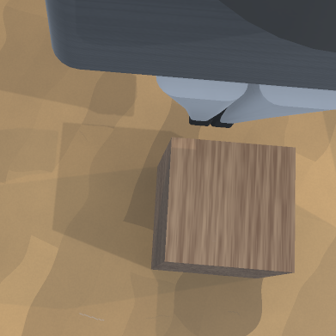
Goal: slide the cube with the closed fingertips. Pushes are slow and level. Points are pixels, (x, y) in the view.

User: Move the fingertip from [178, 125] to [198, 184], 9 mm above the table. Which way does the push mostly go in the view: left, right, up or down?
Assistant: down

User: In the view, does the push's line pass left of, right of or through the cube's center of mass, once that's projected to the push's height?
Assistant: Through it

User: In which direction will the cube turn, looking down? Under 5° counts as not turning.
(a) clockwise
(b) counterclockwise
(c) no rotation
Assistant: c
